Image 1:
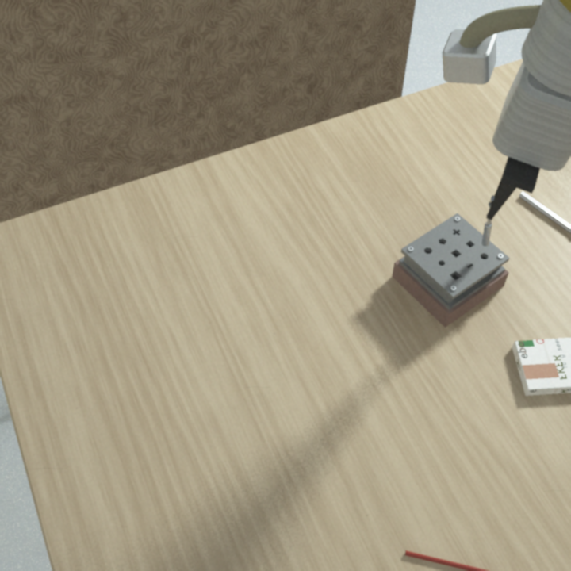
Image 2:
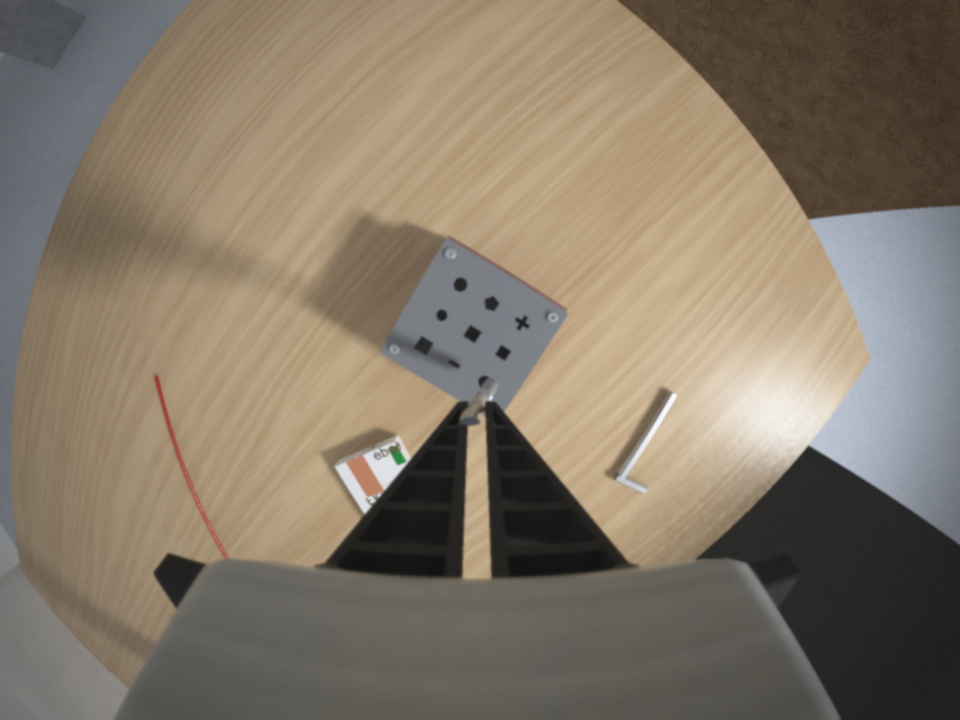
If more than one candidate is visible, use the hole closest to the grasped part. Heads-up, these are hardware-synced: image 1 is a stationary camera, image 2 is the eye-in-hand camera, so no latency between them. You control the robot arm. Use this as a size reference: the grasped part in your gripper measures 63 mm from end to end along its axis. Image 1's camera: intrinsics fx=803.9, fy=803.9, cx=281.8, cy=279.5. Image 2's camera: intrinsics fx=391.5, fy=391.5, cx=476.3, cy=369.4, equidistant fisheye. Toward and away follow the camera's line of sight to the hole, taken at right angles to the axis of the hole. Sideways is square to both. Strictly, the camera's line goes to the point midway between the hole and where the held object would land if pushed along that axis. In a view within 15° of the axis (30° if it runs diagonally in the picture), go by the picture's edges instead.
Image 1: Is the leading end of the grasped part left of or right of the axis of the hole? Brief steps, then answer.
Leading end at (485, 243), hole at (484, 256)
Gap along the axis ≈ 12.3 mm
Pushed straight in, it lands at (482, 252)
Its miss has a component of 2.8 px left
Scale that way ≈ 1.22 px/mm
Offset = 2.8 / 1.22 = 2.3 mm
Final answer: left

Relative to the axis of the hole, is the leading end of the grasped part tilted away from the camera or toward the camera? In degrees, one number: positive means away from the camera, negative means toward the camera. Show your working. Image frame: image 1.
Leading end at (485, 243)
50 mm back along its center line: (491, 208)
If it were straight, that would be at (498, 204)
The difference has a component of 5.4 px toward the camera
At about 0.94 px/mm, that's 5.4 / 0.94 = 5.7 mm
Its tail end leans asin(5.7 / 50) = 7° that way, so its leading end points away from the camera
Final answer: 7

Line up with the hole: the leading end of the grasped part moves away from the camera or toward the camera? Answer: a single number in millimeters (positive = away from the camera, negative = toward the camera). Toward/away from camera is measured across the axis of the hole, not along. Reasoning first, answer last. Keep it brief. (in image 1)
Image 1: leading end at (485, 243), hole at (484, 256)
Image 2: leading end at (491, 384), hole at (484, 382)
Let g be the gap along the axis, d the offset away from image 1's camera, and s the offset to the right in image 1
s ≈ -2.3 mm
In image 1 it looks 10.2 mm out along the axis: 0.64 g + 0.77 d = 10.2
In image 2 it looks 3.0 mm across the axis (right is positive): 1.0 d = 3.0
Solving: g = 12.3 mm, d = 3.0 mm
Final answer: -3.0

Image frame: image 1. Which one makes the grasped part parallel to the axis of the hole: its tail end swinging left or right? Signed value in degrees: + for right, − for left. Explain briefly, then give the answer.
Leading end at (485, 243)
50 mm back along its center line: (491, 208)
If it were straight, that would be at (498, 204)
The difference has a component of 5.3 px left
At about 1.31 px/mm, that's 5.3 / 1.31 = 4.0 mm
Its tail end leans asin(4.0 / 50) = 5° that way, so its leading end points right
Final answer: 5
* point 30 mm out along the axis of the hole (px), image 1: (491, 233)
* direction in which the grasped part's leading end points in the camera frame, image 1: [0.12, 0.52, 0.85]
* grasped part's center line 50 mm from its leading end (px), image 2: (475, 411)
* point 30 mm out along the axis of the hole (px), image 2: (484, 400)
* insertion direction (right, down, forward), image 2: [0.02, -0.22, 0.98]
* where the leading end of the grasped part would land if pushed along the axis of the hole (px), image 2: (490, 377)
